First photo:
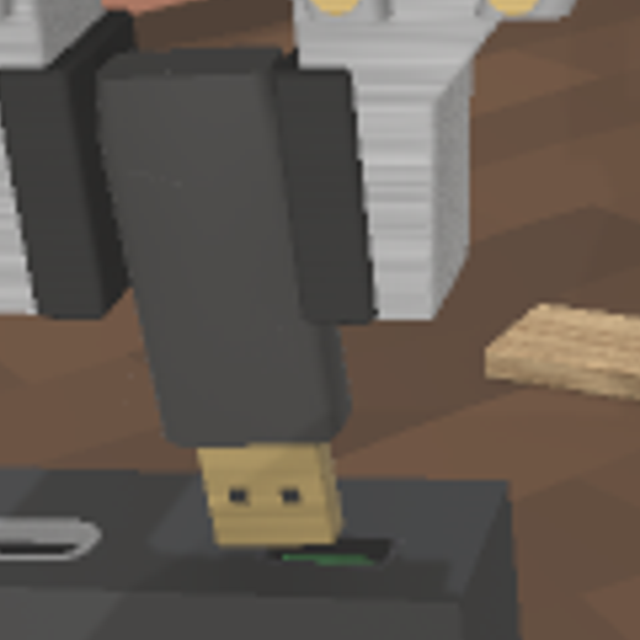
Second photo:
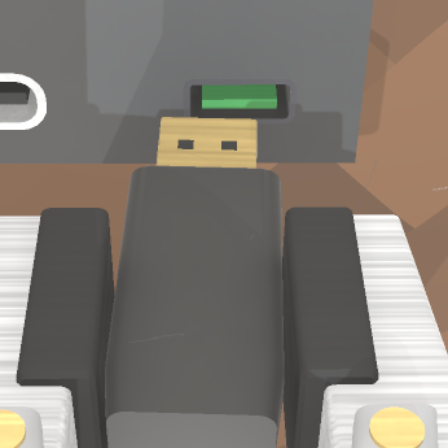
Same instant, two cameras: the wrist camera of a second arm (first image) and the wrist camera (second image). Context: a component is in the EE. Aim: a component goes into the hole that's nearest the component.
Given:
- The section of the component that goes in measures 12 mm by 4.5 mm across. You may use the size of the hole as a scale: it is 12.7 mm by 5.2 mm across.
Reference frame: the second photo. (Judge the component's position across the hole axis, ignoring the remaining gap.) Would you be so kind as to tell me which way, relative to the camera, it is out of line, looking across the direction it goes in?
Away from the camera
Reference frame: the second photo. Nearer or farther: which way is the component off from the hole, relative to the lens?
Farther
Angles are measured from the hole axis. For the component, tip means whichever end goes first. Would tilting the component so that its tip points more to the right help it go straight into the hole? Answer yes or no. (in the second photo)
no
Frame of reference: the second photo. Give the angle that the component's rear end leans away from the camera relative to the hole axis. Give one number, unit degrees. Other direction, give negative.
1
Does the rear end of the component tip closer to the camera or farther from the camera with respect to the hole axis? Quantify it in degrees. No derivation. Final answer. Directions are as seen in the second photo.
1 deg farther
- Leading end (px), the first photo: [280, 535]
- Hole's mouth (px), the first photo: [328, 549]
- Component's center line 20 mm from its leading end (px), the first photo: [245, 352]
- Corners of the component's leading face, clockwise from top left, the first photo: [229, 525], [344, 524], [333, 546], [216, 547]
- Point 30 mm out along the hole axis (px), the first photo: [293, 270]
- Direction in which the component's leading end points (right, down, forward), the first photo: [0.09, 0.84, 0.54]
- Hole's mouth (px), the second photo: [239, 101]
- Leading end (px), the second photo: [209, 131]
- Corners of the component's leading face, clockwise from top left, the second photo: [161, 115], [257, 118], [255, 146], [162, 144]
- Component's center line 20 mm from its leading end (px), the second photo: [202, 238]
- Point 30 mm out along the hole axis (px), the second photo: [248, 262]
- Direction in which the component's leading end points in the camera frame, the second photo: [0.03, -0.69, 0.73]
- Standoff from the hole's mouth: 2.8 mm
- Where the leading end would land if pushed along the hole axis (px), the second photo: [208, 118]
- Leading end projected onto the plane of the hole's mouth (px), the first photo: [284, 560]
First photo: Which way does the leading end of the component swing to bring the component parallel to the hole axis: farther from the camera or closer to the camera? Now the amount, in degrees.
0 deg
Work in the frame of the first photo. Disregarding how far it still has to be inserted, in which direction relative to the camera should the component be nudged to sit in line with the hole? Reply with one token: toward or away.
away
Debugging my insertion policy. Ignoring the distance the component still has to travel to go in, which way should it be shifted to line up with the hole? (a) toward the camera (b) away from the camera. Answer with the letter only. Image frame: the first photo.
b
